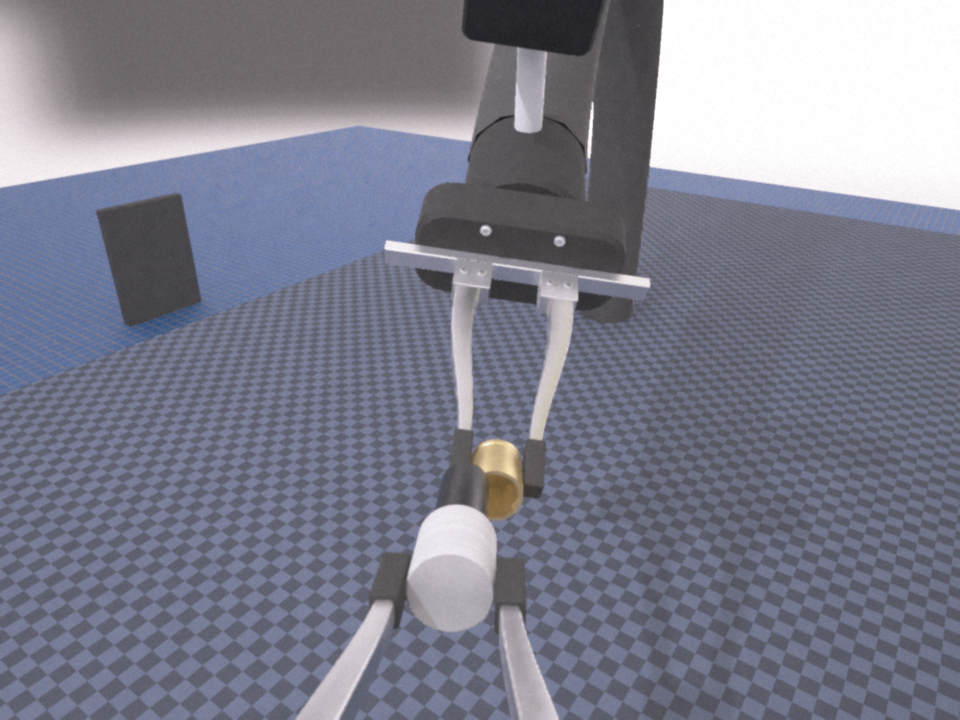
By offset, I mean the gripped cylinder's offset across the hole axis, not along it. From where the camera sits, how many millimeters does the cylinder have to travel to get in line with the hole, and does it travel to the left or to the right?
11 mm, to the right

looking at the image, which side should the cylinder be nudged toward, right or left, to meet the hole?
right

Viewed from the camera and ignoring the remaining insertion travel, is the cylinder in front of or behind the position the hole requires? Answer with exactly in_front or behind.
in_front

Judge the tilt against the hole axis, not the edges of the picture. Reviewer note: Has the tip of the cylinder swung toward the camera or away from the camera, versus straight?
The tip has swung 7° away from the camera.

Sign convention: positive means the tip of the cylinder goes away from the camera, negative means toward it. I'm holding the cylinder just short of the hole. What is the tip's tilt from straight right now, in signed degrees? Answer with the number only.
7

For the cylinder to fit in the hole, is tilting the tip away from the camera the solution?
No
